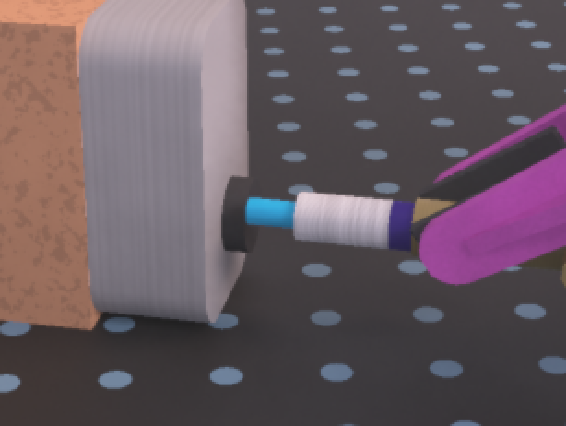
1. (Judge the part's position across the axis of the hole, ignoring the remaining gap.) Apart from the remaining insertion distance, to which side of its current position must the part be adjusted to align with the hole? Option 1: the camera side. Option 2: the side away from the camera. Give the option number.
2

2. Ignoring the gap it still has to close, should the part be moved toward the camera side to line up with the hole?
No

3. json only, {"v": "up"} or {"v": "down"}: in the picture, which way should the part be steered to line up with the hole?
{"v": "down"}

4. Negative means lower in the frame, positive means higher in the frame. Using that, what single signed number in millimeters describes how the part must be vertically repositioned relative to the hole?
-0.7 mm

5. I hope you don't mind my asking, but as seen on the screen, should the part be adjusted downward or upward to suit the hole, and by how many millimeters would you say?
Downward, 0.7 mm
